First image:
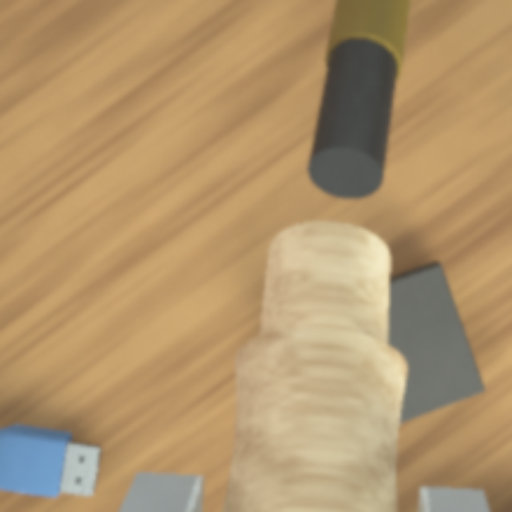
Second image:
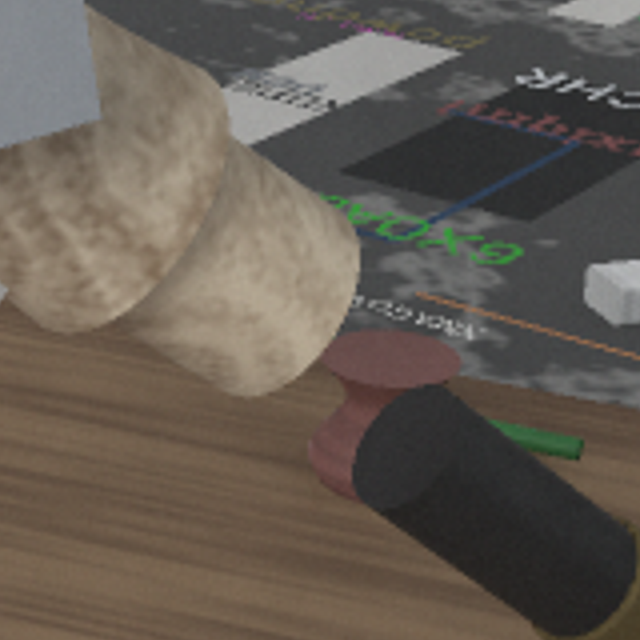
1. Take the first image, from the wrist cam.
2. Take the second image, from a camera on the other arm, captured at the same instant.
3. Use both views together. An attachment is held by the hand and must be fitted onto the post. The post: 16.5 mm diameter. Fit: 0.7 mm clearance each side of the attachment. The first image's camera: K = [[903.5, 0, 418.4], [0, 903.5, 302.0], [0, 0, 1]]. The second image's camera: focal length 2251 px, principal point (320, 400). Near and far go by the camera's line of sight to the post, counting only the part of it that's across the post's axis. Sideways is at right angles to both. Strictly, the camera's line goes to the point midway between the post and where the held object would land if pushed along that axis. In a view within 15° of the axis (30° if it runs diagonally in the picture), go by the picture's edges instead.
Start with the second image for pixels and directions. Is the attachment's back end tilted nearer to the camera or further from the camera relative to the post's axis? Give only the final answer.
nearer
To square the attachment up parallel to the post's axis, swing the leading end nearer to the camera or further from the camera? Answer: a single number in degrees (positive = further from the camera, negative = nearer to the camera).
-4
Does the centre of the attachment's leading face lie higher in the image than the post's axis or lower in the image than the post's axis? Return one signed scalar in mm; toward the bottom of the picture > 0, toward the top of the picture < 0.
-4.7
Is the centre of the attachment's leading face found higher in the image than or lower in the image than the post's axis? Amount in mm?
4.7 mm higher
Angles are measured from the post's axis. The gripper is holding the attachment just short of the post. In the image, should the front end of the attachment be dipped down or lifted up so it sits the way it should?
down
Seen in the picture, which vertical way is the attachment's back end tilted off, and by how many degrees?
Down, 4°
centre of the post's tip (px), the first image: (345, 174)
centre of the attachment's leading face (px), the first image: (329, 254)
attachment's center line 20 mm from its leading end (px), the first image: (323, 345)
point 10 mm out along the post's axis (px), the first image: (339, 209)
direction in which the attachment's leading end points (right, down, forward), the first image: [0.01, -0.87, 0.50]
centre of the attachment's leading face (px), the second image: (281, 300)
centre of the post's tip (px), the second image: (405, 446)
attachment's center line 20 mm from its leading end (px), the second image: (150, 216)
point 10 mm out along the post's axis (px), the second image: (348, 404)
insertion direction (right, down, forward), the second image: [0.66, 0.49, 0.57]
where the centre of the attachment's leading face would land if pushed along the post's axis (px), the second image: (428, 412)
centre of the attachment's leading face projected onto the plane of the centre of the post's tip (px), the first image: (345, 159)
